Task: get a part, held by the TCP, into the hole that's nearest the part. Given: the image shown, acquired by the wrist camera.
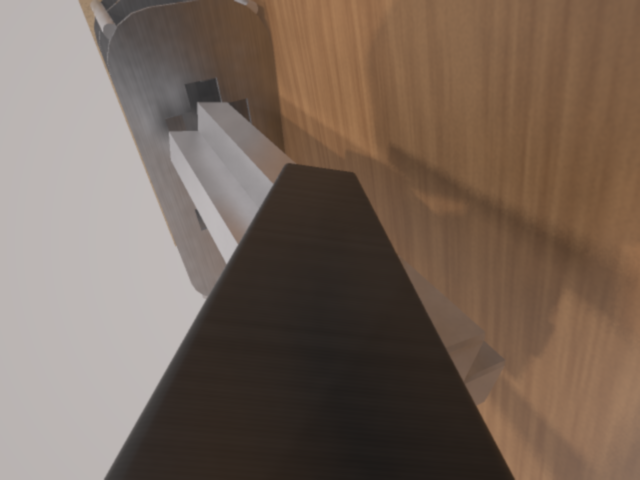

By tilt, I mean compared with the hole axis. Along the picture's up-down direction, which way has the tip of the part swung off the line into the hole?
Downward
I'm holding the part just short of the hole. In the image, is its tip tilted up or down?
Down
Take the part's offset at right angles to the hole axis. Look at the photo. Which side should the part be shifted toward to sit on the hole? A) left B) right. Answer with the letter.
B
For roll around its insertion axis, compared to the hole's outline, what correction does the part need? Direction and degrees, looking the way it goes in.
Counterclockwise 14°
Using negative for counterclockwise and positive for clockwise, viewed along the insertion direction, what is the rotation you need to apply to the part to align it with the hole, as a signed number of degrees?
-14°
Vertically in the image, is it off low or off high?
Low
